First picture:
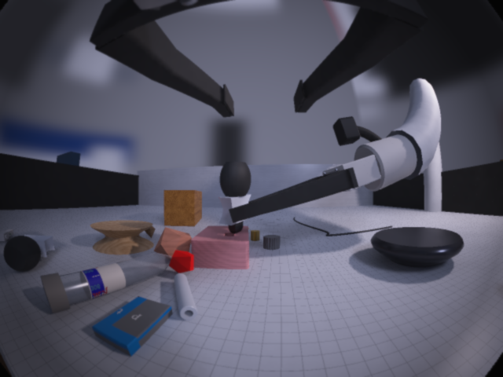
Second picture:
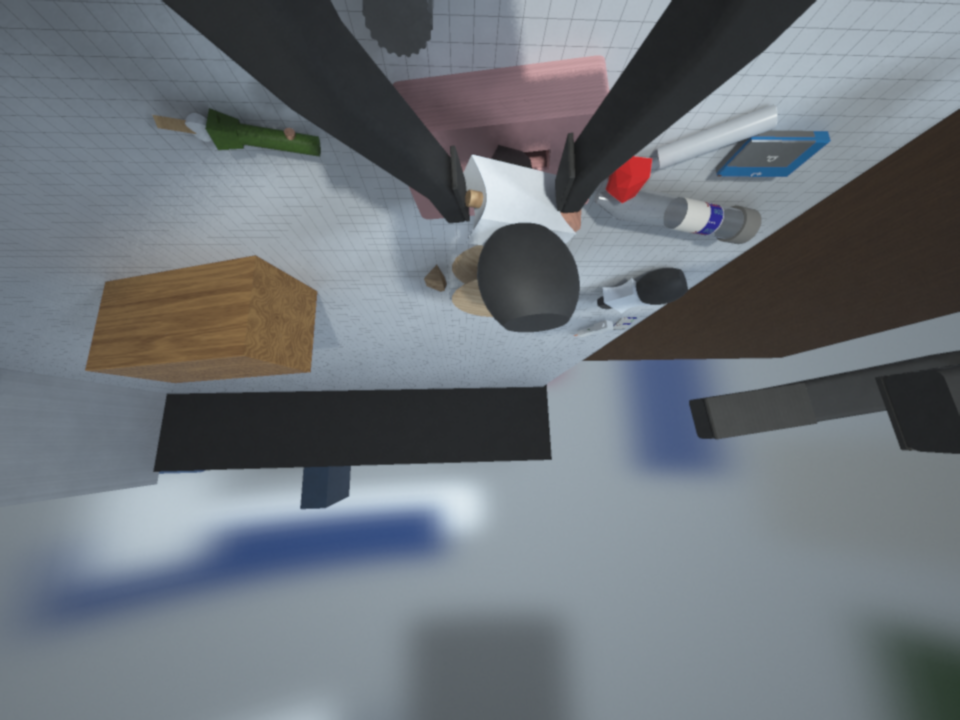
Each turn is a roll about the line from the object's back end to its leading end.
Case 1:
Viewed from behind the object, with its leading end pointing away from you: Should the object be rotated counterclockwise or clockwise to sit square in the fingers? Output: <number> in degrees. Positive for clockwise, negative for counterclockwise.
-29
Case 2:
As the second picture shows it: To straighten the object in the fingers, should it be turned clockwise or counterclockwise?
Counterclockwise
